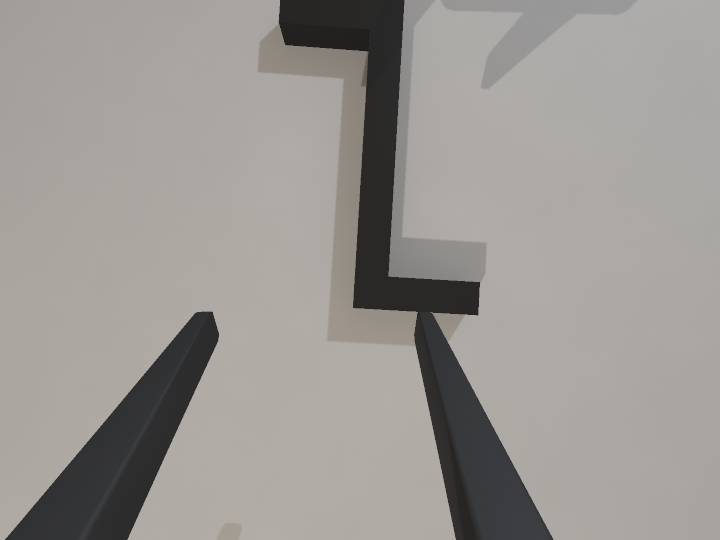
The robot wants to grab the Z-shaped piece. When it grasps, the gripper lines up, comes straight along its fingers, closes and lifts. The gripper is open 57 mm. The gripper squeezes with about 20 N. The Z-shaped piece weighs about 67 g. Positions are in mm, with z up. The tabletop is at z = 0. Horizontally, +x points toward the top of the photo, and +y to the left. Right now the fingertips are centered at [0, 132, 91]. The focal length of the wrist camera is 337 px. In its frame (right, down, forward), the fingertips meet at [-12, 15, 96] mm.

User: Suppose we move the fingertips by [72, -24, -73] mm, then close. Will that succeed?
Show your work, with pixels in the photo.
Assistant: Open fingertips: [322, 162] and [433, 164]
Their height above the table: 18 mm
Way in: clear.
The fingers overlap it by 3 mm from their tips.
Width at the pads: 16 mm
Once gripped, the pads press on it about 5° from head-on.
Weight: about 67 g
Center of mass: [377, 157]
The pads can hold that.
Answer: Yes

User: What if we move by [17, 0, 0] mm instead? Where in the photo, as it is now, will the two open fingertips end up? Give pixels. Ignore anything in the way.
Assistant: [216, 262] and [415, 263]

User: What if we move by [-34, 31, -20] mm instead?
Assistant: [146, 415] and [315, 415]

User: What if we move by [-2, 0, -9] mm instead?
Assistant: [228, 325] and [410, 326]

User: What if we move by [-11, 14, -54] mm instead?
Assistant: [232, 333] and [361, 333]

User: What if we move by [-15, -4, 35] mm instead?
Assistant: [159, 434] and [476, 432]

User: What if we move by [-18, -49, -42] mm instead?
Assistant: [376, 354] and [513, 354]

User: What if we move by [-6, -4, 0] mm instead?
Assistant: [229, 344] and [428, 344]
